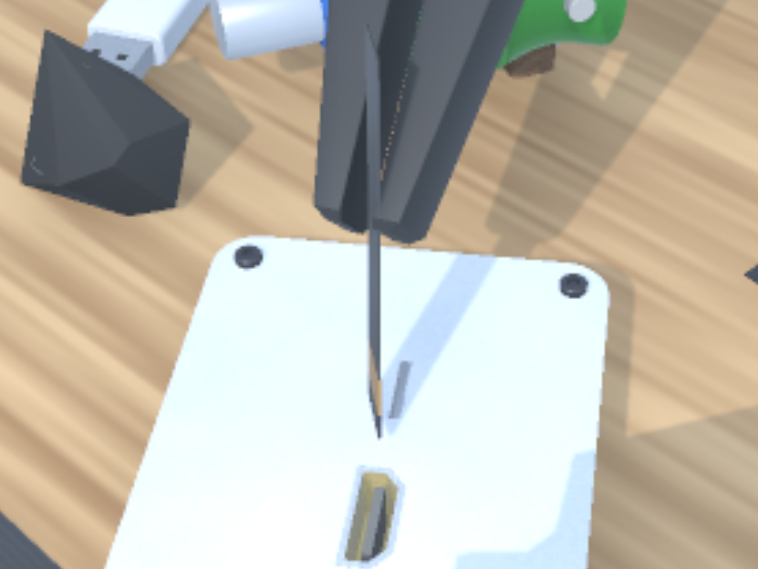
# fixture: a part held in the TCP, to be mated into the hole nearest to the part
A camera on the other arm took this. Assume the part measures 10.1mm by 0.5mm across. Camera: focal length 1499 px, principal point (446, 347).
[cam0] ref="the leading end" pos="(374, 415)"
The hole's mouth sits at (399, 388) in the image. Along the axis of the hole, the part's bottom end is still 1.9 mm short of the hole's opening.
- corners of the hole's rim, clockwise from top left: (400, 359), (410, 360), (398, 417), (388, 416)
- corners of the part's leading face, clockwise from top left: (368, 393), (371, 392), (381, 438), (377, 438)
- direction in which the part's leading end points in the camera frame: [-0.02, 0.80, 0.59]
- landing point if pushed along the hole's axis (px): (375, 424)
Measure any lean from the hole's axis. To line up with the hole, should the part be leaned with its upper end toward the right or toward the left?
Its upper end should be leaned toward the left.
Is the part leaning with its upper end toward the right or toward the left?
Its upper end is leaning toward the right.
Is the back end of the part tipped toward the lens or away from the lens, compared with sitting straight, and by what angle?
Away from the lens, 10°
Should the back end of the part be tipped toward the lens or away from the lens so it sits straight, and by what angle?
Toward the lens, 10°
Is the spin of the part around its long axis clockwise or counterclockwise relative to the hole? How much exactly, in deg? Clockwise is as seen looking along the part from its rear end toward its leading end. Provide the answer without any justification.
counterclockwise, 17 degrees
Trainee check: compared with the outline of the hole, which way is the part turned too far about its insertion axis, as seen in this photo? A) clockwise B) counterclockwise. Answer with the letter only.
B
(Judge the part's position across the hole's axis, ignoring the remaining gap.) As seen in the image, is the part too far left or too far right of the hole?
Too far left
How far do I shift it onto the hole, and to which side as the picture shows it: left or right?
3.7 mm to the right
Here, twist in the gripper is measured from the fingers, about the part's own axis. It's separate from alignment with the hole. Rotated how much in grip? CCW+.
+29°
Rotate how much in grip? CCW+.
-29°
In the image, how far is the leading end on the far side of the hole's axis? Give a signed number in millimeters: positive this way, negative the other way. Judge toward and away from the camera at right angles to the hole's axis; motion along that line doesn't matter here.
-6.5
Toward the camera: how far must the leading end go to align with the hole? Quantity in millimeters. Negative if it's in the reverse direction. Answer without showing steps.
-6.5
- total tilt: 10 degrees
